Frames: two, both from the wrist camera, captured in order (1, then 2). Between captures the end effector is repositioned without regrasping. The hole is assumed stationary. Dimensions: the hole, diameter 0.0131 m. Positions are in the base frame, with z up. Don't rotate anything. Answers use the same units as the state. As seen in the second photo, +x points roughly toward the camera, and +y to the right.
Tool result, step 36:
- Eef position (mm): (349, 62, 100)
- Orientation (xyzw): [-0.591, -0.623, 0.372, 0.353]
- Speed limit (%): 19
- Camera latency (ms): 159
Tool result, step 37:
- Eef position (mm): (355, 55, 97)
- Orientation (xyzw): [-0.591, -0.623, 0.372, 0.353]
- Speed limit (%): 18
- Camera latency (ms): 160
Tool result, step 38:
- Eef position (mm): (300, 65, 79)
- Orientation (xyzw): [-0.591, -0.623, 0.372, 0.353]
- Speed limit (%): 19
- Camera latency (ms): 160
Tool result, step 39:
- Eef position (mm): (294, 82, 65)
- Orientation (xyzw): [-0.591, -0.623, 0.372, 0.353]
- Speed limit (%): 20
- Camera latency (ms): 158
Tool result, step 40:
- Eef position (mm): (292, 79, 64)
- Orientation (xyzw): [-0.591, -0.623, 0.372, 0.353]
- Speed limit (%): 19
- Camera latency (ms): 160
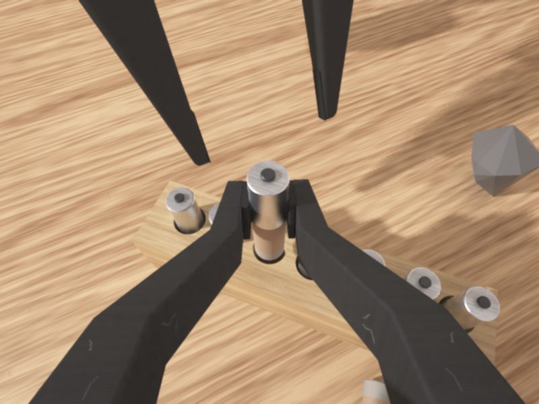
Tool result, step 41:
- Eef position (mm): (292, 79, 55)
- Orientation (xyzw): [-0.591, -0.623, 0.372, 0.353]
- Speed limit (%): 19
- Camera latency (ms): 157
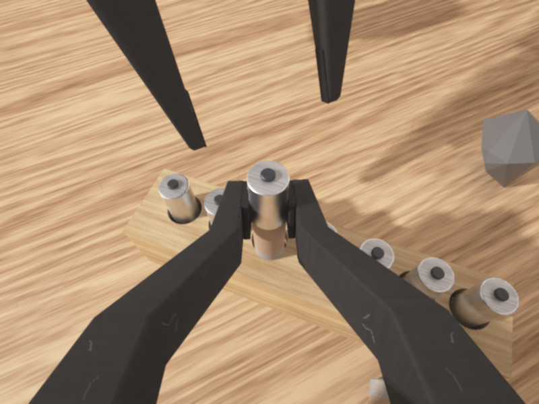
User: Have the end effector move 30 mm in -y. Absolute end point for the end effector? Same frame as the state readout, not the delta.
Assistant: (292, 49, 55)

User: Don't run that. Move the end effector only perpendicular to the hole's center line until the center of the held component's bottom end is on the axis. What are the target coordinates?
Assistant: (289, 79, 55)

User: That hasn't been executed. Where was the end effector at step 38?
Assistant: (300, 65, 79)
